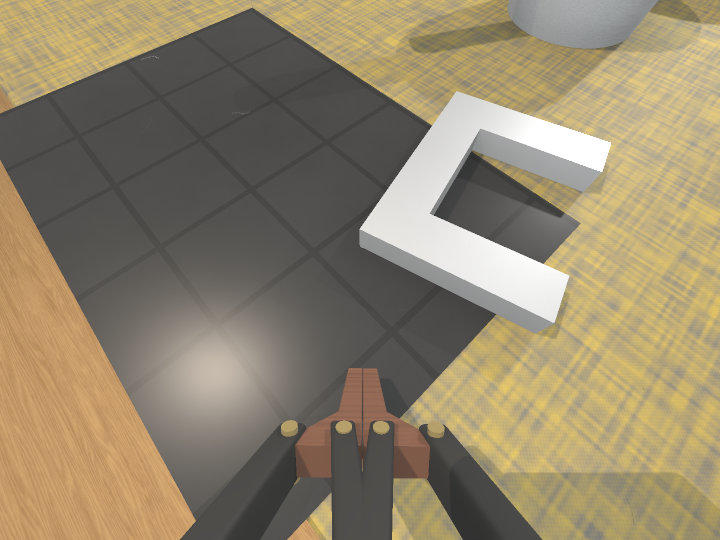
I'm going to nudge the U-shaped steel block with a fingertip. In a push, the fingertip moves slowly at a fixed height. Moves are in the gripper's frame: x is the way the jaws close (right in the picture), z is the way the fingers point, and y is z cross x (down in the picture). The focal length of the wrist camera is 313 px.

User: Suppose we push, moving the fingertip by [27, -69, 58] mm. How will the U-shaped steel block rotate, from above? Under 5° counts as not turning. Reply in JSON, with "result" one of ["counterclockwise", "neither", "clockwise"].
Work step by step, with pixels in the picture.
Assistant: The push goes from [362, 380] to [414, 199].
In the picture, it goes mostly up.
The center of mass is at [473, 186].
The push's line passes left of the center of mass.
Pushing up, left of the center of mass, turns it clockwise.
Answer: {"result": "clockwise"}

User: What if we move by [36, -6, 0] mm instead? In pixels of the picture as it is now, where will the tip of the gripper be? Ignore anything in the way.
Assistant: [456, 367]

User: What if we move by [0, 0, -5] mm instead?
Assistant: [362, 387]
